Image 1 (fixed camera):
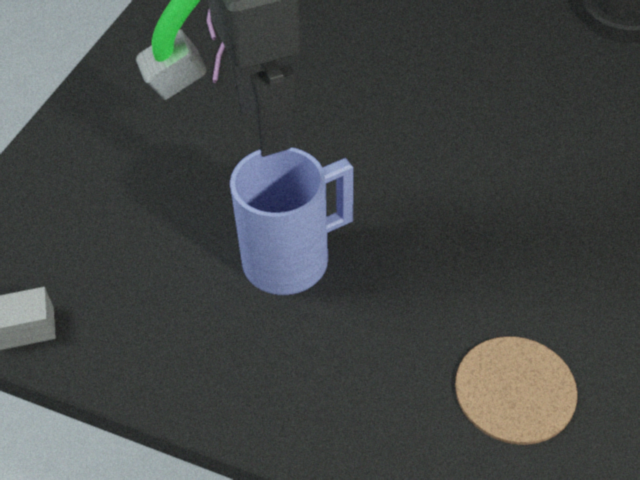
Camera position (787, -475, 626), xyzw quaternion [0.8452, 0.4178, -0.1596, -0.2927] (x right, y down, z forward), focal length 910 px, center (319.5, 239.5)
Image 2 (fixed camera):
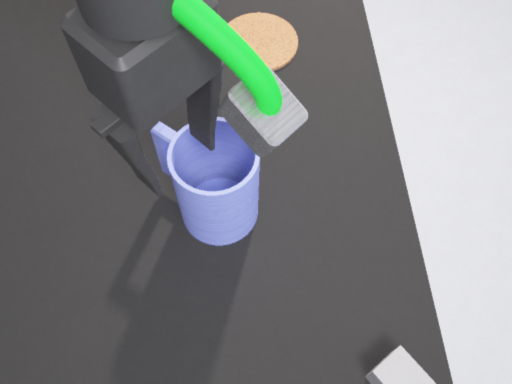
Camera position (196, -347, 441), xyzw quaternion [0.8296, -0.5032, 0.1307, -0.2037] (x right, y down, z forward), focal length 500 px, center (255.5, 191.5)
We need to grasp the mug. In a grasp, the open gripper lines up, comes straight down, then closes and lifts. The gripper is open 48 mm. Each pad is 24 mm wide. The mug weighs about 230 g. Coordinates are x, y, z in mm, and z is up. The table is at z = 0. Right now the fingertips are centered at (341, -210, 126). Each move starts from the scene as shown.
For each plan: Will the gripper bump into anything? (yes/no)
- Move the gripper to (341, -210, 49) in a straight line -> no
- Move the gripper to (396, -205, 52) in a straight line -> yes
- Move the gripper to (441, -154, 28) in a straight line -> yes
